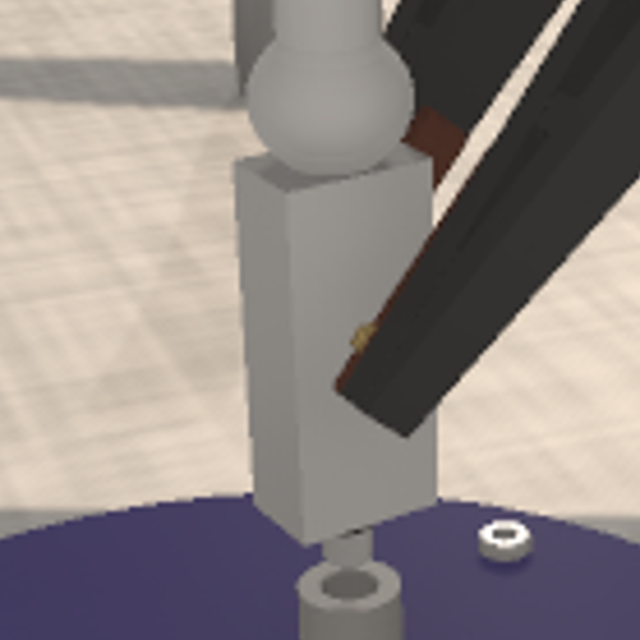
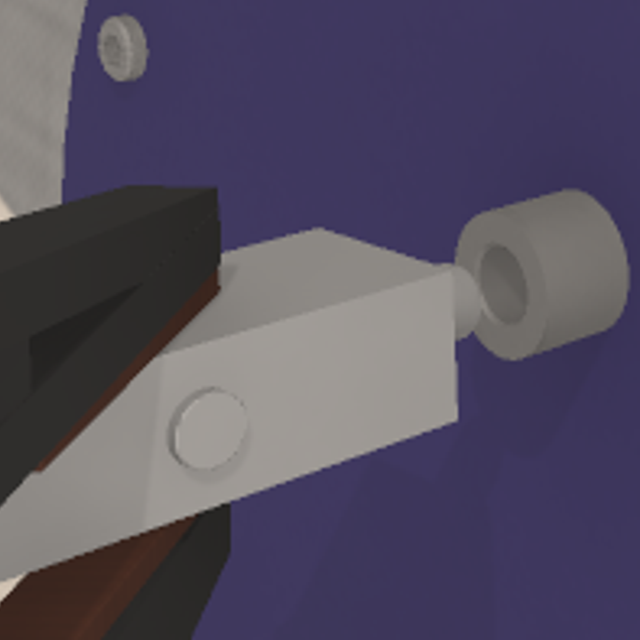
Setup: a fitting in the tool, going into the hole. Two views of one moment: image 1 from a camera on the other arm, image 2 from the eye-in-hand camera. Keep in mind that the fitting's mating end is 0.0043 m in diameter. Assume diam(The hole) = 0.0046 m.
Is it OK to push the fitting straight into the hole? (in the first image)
Yes. It's lined up and straight, so guide it straight in.

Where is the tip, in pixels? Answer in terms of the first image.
(347, 556)

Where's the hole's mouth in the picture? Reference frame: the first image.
(349, 584)

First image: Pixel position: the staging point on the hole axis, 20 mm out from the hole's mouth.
(341, 368)

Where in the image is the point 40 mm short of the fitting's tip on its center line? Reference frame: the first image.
(329, 88)

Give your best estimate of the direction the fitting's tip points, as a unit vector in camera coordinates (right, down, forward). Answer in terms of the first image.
[0.01, 0.86, 0.52]

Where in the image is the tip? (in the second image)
(460, 298)

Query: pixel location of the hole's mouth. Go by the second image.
(500, 285)

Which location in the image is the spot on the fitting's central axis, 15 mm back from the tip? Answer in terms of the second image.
(222, 370)

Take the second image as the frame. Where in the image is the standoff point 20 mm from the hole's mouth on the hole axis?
(183, 383)

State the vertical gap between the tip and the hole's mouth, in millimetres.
3 mm

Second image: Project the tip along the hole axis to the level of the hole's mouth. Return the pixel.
(499, 286)

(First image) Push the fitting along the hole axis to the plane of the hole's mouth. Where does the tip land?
(348, 585)
